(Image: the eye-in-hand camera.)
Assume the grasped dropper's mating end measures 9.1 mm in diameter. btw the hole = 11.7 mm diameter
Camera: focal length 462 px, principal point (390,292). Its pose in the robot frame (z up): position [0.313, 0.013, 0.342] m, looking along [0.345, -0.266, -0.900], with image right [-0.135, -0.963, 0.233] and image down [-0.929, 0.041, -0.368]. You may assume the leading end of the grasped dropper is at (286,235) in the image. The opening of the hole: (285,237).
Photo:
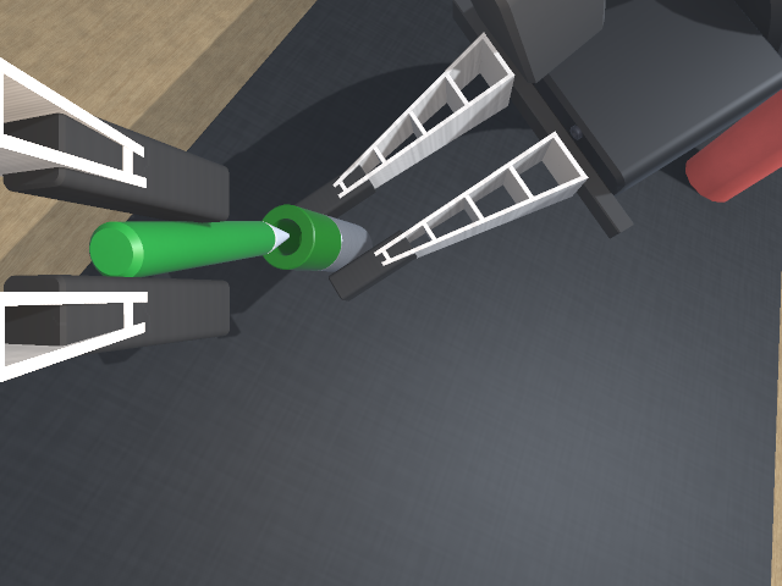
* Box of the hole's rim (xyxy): [269, 218, 301, 255]
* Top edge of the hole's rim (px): (288,218)
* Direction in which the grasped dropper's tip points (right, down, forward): [0.13, -0.15, 0.98]
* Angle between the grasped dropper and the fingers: 14 deg
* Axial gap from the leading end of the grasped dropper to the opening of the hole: 1.5 mm
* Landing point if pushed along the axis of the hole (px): (288,236)
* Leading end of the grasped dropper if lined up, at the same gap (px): (282,236)

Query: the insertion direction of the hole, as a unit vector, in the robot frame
[0.32, -0.54, -0.78]

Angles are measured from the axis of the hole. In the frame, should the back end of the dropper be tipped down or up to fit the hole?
up

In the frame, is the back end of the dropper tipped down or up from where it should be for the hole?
down

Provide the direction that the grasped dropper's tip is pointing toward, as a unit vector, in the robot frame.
[0.46, -0.40, -0.79]

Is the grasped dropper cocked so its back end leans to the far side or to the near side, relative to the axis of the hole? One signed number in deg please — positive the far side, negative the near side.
-10

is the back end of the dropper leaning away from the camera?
no

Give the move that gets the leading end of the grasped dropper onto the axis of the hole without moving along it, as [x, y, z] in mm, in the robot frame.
[0.1, 1.1, -0.7]

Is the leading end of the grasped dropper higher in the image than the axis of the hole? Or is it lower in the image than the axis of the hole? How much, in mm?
Higher, 0.5 mm

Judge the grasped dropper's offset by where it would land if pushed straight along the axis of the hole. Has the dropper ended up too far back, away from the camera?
No

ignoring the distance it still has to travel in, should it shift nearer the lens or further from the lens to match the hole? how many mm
further from the lens, 1.2 mm
